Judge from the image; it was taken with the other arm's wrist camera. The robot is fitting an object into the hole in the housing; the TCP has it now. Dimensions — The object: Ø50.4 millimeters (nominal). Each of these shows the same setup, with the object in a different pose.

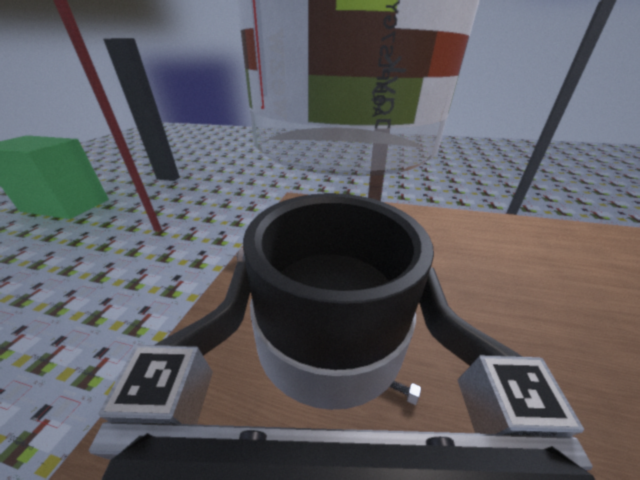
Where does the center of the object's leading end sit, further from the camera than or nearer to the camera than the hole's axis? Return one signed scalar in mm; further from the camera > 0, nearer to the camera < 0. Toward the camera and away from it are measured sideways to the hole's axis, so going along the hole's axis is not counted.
0.0
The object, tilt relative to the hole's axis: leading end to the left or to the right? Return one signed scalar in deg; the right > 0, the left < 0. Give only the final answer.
0
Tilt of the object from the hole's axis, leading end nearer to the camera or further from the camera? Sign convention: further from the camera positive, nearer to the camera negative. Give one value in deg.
0
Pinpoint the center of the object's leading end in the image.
(343, 145)
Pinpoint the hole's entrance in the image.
(337, 232)
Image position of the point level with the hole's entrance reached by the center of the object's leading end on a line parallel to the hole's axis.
(337, 232)
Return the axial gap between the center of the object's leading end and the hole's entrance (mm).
29.6 mm

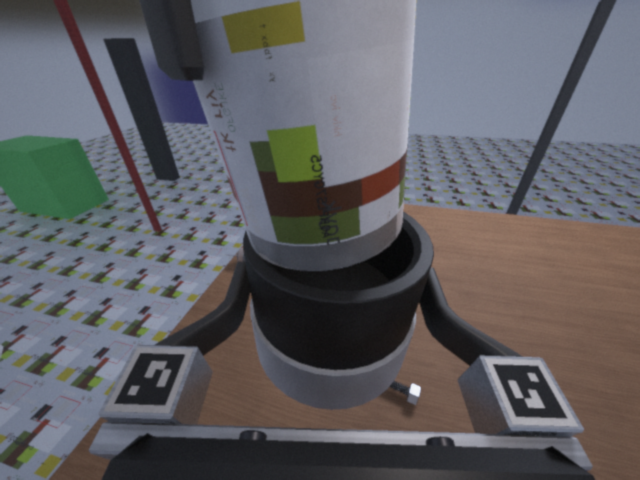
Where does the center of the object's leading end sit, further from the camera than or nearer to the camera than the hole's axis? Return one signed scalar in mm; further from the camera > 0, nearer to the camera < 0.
-1.1
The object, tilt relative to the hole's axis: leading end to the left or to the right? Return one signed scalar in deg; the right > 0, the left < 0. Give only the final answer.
9
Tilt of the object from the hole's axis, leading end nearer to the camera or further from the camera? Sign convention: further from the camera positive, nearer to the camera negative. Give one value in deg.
2
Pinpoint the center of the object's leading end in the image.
(324, 224)
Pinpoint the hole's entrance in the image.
(337, 232)
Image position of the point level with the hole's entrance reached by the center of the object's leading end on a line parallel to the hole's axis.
(324, 233)
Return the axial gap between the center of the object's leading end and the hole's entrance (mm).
3.7 mm

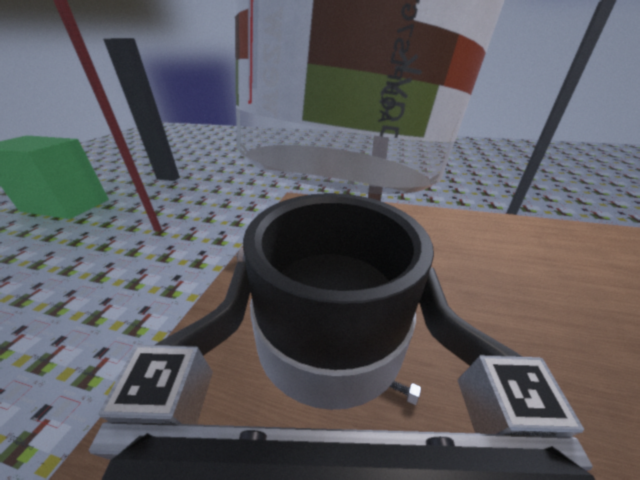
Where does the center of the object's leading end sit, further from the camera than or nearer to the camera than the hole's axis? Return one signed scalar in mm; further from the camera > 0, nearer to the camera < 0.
-10.4
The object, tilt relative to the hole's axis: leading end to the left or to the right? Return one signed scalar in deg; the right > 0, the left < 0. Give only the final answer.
-6
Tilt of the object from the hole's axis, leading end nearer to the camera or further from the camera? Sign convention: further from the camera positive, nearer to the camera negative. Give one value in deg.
-7
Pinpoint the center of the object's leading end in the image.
(338, 163)
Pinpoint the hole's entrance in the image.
(337, 232)
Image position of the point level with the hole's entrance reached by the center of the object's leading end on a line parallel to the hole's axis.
(332, 249)
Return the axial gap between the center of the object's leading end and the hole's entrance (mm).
28.0 mm

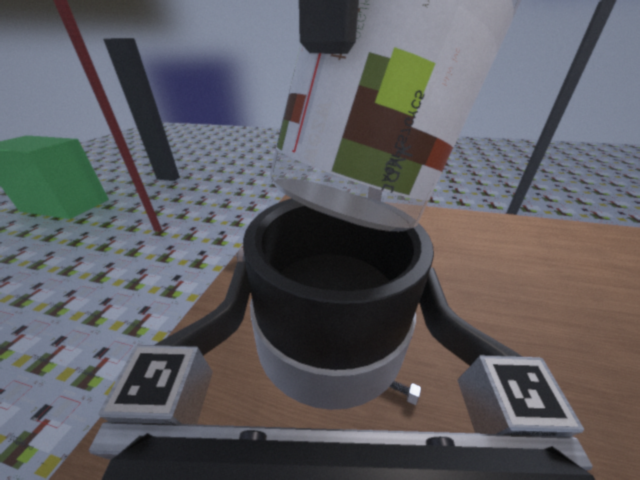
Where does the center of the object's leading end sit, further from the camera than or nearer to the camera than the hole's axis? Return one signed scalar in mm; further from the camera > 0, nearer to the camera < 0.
2.9
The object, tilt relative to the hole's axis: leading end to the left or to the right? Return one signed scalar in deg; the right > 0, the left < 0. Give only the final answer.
-14
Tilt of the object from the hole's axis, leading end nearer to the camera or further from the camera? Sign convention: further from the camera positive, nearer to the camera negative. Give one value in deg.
-15
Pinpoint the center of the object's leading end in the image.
(342, 201)
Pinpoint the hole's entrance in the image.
(337, 232)
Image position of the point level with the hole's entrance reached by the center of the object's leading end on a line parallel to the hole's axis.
(340, 227)
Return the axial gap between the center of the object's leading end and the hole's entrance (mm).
10.6 mm

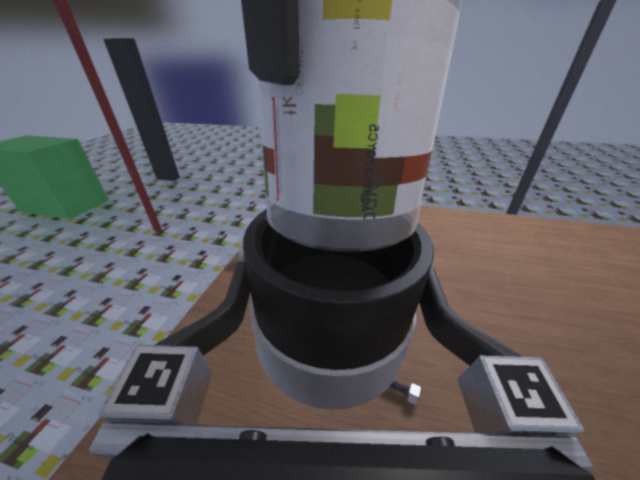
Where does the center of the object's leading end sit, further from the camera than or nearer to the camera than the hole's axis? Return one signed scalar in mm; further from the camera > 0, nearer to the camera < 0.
2.6
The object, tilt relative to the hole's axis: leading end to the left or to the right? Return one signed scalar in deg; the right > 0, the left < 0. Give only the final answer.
1
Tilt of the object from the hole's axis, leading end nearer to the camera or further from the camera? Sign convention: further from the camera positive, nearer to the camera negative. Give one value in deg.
-9
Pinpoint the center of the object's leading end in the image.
(340, 219)
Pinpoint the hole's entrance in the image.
(337, 232)
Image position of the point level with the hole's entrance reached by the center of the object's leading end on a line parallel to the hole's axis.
(339, 228)
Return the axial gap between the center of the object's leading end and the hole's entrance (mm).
3.6 mm

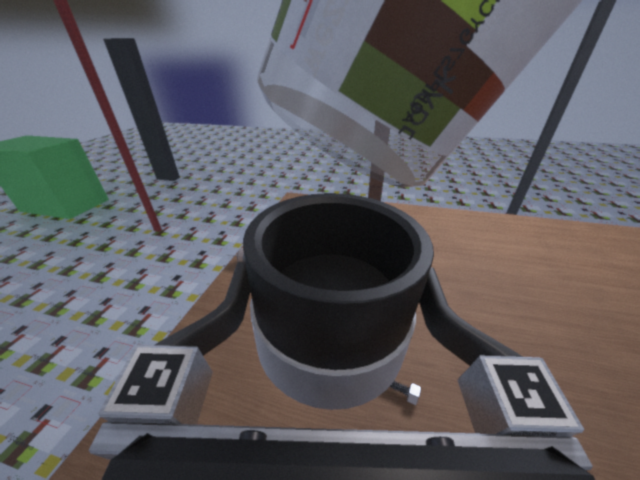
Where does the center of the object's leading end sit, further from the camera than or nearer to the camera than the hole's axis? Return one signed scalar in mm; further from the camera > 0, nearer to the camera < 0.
-2.7
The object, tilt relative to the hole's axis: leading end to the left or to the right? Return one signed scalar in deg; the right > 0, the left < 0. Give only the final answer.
-27
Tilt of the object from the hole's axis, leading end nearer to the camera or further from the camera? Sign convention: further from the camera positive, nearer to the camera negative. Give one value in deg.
1
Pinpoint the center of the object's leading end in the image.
(344, 132)
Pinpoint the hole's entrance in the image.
(337, 232)
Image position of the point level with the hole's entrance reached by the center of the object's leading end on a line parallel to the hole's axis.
(337, 236)
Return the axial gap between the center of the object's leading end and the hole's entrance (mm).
33.8 mm
